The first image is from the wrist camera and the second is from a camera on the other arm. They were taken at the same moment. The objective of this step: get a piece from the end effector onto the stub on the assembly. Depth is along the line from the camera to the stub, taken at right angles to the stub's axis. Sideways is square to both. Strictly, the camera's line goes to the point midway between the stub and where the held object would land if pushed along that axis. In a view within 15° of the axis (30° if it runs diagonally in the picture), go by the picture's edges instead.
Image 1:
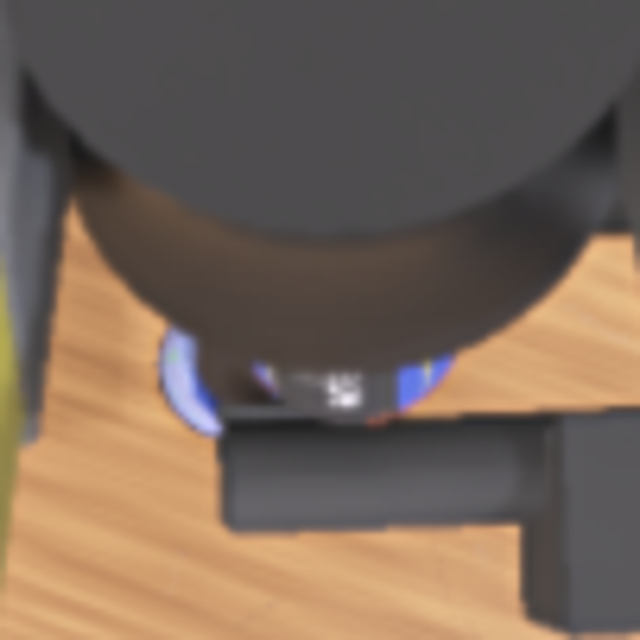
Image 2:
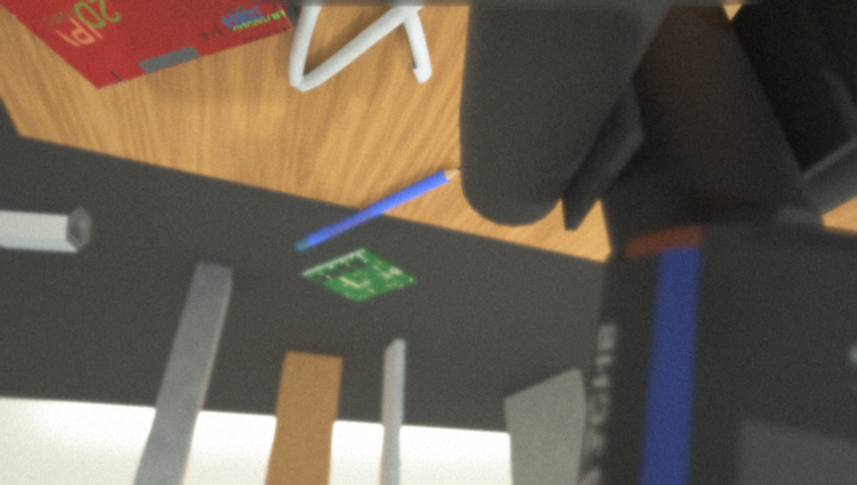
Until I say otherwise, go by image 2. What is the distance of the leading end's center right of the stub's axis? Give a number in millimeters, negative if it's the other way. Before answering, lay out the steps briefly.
Leading end at (746, 274), stub at (711, 255)
Gap along the axis ≈ 3.0 mm
Pushed straight on, it lands at (734, 240)
Its miss has a component of 27.0 px right
Scale that way ≈ 14.09 px/mm
Offset = 27.0 / 14.09 = 1.9 mm
So: 1.9
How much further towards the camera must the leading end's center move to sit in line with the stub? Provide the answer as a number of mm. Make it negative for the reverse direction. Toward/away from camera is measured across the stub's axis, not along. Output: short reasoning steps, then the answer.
Leading end at (746, 274), stub at (711, 255)
Gap along the axis ≈ 3.0 mm
Pushed straight on, it lands at (734, 240)
Its miss has a component of 9.1 px closer to the camera
Scale that way ≈ 4.71 px/mm
Offset = 9.1 / 4.71 = 1.9 mm
So: -1.9
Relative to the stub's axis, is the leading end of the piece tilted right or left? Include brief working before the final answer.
Leading end at (746, 274)
10 mm back along its center line: (743, 408)
If it were straight, that would be at (795, 410)
The difference has a component of 49.8 px left
At about 17.22 px/mm, that's 49.8 / 17.22 = 2.9 mm
Its rear end leans asin(2.9 / 10) = 17° that way, so its leading end points right
So: right
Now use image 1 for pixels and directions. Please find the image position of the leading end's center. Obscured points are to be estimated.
(352, 318)
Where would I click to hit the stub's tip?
(318, 316)
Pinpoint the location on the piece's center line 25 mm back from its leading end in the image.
(347, 221)
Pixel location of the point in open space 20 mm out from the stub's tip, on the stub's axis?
(354, 296)
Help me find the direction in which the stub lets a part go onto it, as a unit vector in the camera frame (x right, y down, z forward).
[-0.12, 0.21, 0.97]
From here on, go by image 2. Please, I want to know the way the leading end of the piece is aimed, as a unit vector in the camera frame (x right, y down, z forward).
[0.23, -0.93, 0.30]
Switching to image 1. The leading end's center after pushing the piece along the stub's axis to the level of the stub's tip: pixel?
(347, 321)
